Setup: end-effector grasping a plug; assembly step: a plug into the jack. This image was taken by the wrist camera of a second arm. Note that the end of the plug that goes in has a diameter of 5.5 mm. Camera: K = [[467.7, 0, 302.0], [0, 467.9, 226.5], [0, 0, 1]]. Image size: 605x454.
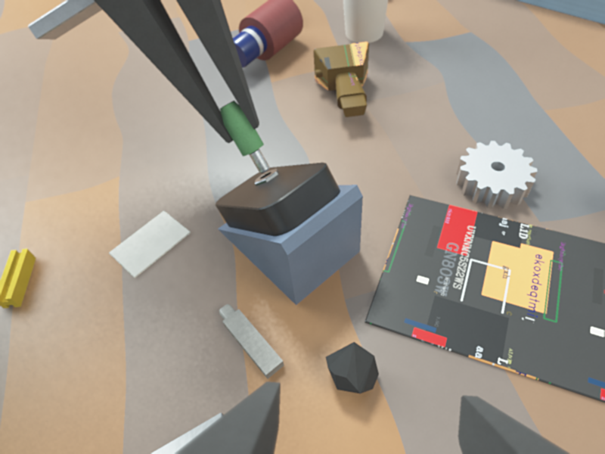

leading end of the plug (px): (265, 171)
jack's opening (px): (265, 175)
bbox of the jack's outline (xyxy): [259, 172, 271, 179]
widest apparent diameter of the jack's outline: 13 px
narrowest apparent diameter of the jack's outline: 3 px
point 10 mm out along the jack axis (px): (254, 156)
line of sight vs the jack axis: 79°
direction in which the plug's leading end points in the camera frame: [0.47, 0.82, 0.33]
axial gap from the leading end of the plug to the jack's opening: 2.2 mm
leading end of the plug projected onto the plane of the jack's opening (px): (267, 175)
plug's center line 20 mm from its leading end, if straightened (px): (243, 132)

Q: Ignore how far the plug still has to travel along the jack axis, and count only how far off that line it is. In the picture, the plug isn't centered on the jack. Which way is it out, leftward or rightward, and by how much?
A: Rightward, 0.9 mm

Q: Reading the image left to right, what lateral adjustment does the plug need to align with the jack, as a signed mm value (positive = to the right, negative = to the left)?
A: -0.9 mm

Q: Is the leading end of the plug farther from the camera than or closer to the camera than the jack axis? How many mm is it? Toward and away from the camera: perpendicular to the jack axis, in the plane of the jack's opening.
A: Can't tell exactly from this view: somewhere between 7.0 mm closer and 3.0 mm farther. A closer look or another angle would help.
